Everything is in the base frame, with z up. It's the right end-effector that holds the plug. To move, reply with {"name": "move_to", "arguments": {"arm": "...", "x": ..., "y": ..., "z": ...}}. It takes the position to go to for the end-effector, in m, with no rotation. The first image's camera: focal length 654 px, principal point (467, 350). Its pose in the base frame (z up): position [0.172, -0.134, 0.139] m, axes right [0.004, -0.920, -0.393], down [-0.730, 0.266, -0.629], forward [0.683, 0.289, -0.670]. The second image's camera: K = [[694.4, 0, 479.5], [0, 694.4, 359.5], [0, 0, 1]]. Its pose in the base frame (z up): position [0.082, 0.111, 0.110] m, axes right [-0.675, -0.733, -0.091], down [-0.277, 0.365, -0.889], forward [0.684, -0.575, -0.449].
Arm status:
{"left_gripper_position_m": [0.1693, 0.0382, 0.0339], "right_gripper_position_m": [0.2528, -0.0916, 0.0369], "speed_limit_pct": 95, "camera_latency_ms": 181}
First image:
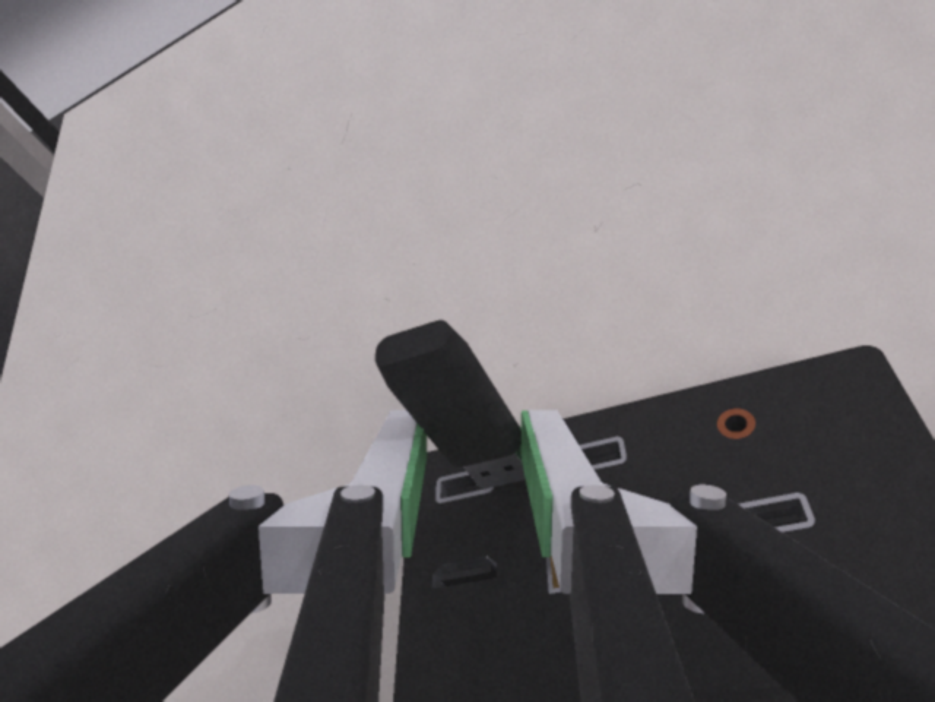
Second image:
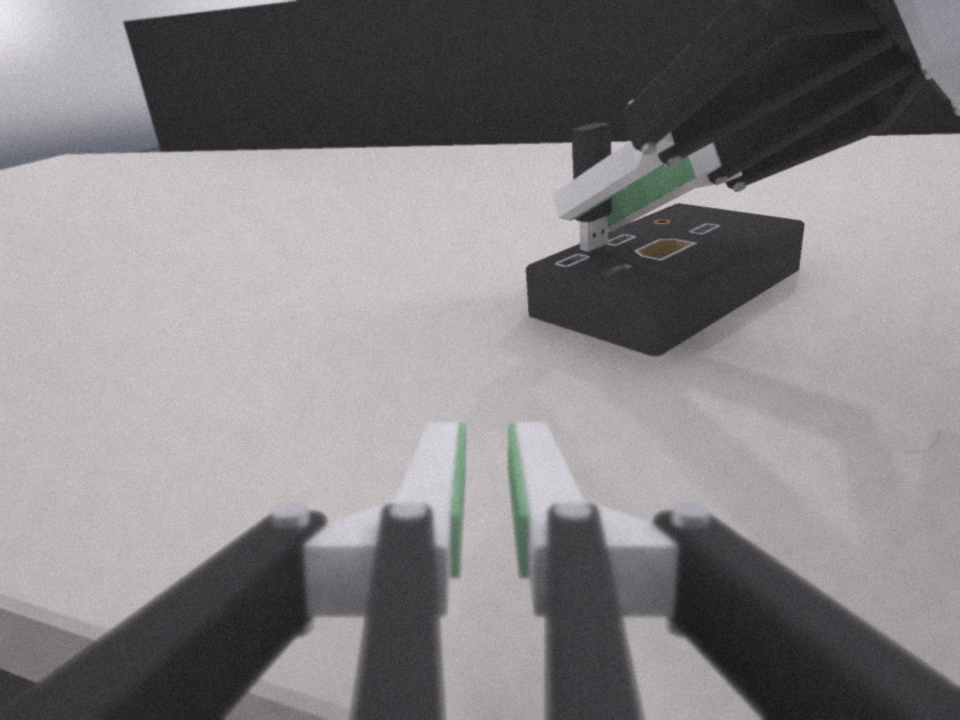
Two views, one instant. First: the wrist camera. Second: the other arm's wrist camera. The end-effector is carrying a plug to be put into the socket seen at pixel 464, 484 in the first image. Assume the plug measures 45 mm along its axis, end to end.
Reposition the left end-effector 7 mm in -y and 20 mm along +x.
{"name": "move_to", "arguments": {"arm": "left", "x": 0.1893, "y": 0.0312, "z": 0.0339}}
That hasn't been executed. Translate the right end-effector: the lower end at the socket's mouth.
{"name": "move_to", "arguments": {"arm": "right", "x": 0.2546, "y": -0.0805, "z": 0.0343}}
